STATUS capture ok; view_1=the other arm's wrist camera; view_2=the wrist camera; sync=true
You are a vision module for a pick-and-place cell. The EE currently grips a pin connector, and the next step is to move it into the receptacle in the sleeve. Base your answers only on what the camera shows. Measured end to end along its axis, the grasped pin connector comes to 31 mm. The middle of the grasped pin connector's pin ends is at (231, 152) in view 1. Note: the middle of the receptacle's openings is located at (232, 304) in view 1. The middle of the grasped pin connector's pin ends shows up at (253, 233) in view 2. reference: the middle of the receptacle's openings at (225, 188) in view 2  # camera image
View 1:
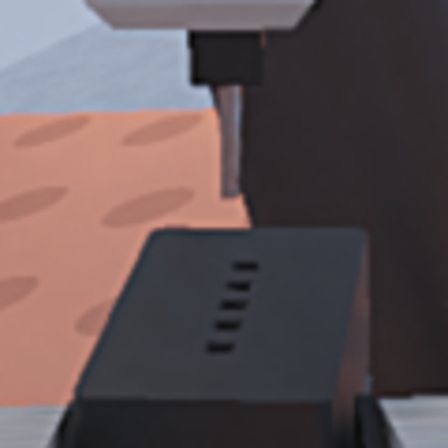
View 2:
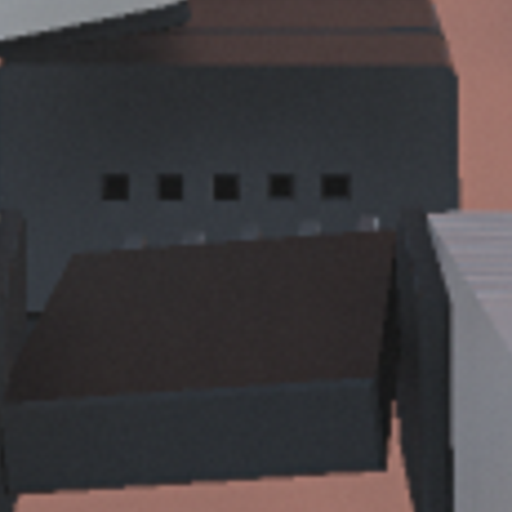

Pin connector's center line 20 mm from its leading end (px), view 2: (214, 356)
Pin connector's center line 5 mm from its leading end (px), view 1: (230, 80)
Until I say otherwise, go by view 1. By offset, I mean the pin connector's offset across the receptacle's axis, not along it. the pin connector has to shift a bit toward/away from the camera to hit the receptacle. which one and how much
toward, 2 mm
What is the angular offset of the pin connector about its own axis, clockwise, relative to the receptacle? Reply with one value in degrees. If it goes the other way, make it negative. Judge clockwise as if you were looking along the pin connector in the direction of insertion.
-6
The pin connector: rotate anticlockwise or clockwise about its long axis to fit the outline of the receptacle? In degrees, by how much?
6 degrees clockwise
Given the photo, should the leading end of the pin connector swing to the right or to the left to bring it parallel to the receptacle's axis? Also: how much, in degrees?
1 degree right
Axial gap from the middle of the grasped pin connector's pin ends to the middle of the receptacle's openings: 10 mm
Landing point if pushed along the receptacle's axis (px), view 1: (237, 294)
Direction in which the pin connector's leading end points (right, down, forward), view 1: [0.02, 0.98, 0.22]
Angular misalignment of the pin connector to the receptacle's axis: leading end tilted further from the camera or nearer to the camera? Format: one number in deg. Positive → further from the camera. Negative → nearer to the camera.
6
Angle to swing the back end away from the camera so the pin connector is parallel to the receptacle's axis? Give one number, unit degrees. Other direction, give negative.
6
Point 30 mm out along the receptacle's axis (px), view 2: (215, 348)
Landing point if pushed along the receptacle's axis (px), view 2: (254, 188)
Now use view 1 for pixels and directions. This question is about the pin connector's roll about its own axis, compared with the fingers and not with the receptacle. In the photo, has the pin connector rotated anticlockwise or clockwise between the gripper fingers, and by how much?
It has rotated 6° anticlockwise between the fingers.
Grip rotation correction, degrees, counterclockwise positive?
-6°
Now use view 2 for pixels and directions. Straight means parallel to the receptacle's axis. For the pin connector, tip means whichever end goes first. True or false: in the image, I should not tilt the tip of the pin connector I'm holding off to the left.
False
